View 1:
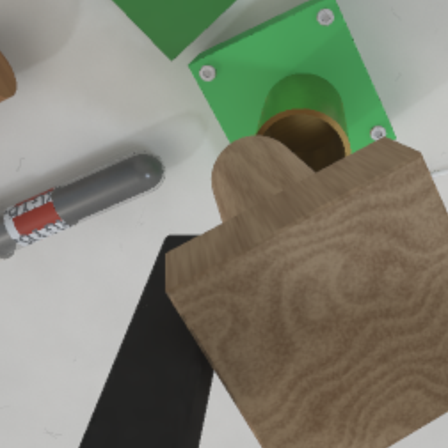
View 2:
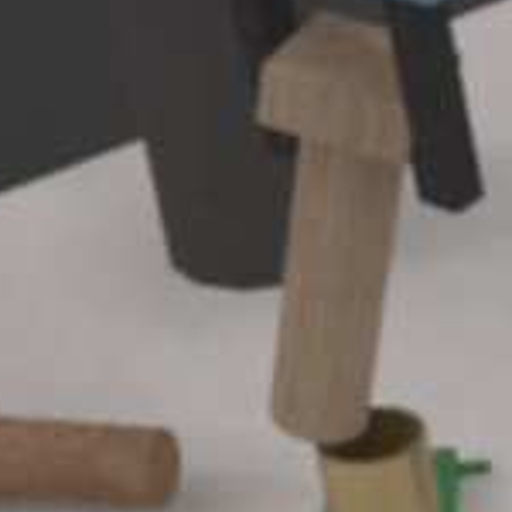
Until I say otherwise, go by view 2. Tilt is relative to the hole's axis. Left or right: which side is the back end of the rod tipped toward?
Right
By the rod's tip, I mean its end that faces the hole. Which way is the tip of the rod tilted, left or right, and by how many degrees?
Left, 14.7 degrees
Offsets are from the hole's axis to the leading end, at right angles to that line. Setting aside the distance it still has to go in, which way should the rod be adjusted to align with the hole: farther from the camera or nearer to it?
Nearer
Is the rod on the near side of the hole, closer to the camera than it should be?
No
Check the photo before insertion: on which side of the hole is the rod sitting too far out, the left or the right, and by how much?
The left, 13 mm
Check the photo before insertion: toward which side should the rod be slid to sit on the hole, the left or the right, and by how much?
The right, 13 mm
